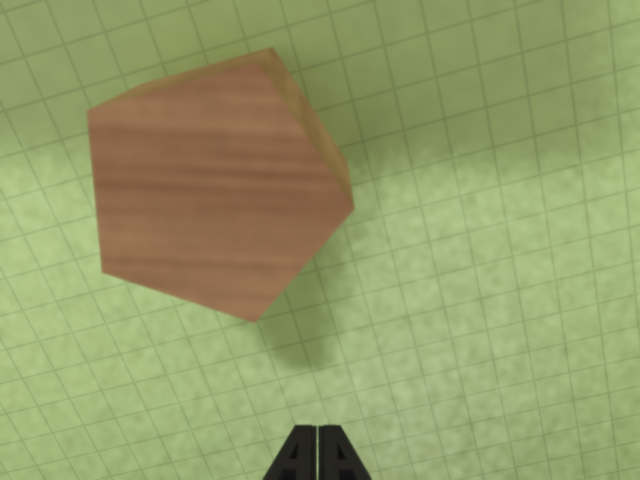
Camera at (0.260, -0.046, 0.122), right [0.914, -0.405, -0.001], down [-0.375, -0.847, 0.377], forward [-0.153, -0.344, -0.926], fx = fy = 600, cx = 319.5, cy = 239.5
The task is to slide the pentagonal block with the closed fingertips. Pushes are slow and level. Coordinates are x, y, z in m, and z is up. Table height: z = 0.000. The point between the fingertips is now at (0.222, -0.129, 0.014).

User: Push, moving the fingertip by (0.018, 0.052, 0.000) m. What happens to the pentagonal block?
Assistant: It slides, and turns counterclockwise by about 15° (seen from above).
